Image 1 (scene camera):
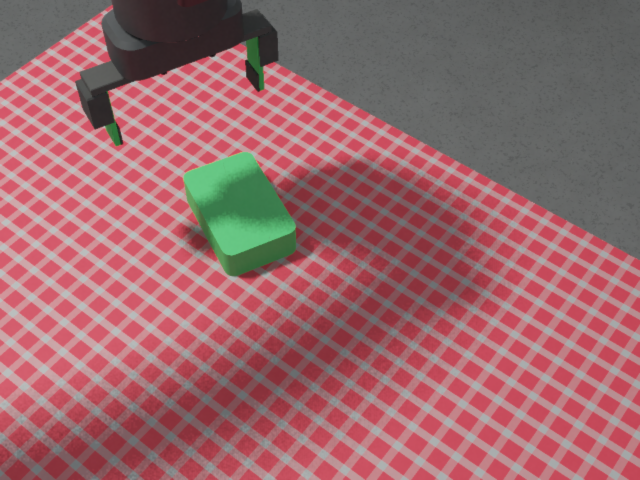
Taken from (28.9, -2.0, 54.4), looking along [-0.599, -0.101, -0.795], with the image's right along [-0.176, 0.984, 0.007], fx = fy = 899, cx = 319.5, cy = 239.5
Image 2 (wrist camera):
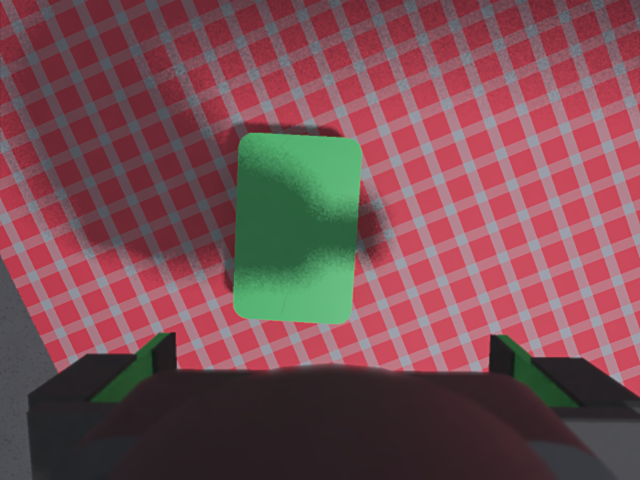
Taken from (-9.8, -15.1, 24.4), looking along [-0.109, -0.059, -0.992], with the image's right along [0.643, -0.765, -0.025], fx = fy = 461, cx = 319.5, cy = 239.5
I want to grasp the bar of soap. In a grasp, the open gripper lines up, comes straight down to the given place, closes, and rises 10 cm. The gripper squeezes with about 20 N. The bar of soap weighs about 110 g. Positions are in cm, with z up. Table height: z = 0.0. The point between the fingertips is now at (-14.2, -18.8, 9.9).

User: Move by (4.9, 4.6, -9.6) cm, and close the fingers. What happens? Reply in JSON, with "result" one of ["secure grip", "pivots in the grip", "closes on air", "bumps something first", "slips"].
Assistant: {"result": "secure grip"}

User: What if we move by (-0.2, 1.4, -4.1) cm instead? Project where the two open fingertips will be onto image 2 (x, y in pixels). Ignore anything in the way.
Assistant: (181, 305) and (426, 306)

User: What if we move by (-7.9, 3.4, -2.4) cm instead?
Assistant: (7, 427) and (264, 430)
